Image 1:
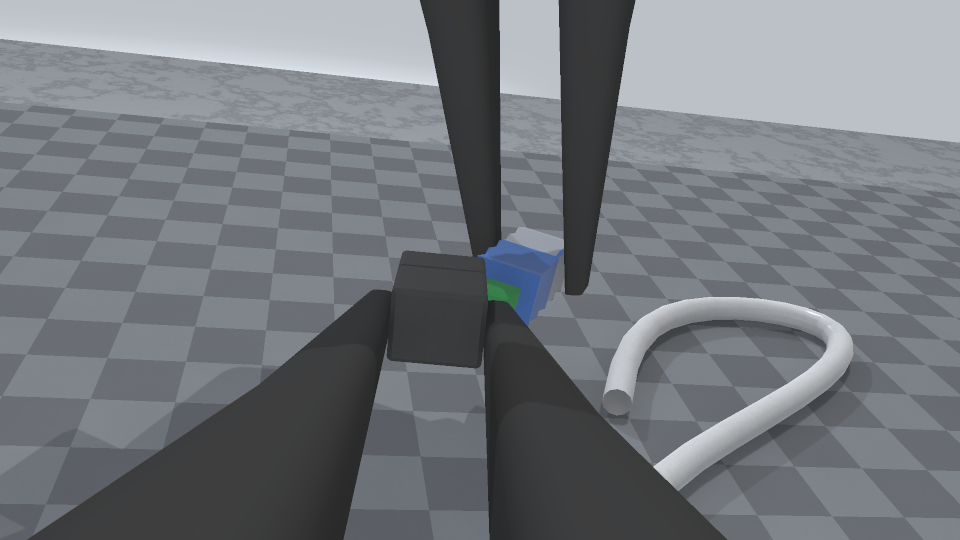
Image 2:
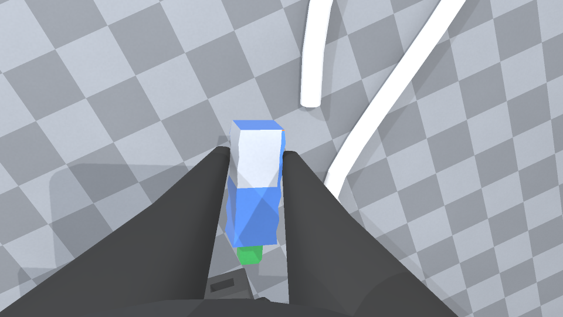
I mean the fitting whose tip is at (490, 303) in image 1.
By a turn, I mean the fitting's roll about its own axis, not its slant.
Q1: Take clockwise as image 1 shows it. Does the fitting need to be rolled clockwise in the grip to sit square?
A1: no
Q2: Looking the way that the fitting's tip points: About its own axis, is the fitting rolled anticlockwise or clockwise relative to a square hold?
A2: anticlockwise
